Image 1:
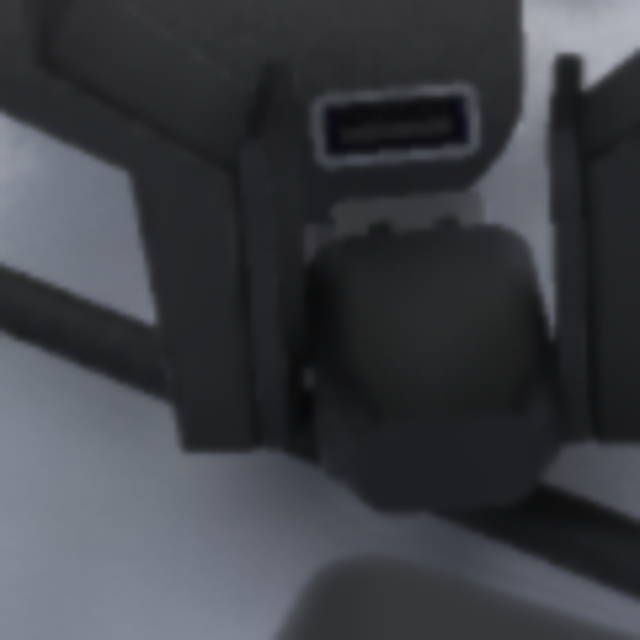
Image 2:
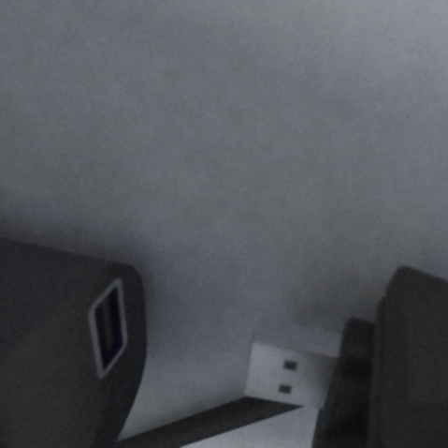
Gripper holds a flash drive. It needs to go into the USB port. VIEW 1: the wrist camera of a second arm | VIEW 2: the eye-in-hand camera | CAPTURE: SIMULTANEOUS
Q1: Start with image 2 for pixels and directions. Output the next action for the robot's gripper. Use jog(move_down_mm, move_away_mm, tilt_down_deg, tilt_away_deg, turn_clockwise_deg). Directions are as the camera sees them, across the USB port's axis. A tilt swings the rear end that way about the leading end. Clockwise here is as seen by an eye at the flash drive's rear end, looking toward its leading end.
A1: jog(-0.1, -0.1, 0, 0, 0)
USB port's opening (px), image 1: [396, 125]
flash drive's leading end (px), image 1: [410, 220]
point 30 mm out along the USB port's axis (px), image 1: [421, 278]
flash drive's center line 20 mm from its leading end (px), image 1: [428, 334]
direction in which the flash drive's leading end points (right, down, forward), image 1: [-0.10, -0.31, 0.95]
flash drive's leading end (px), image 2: [251, 357]
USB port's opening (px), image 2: [109, 329]
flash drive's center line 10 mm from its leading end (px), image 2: [320, 370]
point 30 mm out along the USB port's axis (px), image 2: [325, 370]
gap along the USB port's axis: 19.3 mm
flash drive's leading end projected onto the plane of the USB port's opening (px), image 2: [109, 330]
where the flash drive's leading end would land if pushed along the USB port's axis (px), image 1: [394, 125]

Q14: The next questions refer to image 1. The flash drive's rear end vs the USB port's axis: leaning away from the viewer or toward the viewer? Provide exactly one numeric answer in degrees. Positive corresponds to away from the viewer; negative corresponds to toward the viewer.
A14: 0.1

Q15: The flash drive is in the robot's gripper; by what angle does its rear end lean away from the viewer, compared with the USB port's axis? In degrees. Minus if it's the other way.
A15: 0.1

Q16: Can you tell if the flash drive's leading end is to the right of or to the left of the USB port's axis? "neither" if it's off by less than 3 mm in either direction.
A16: neither
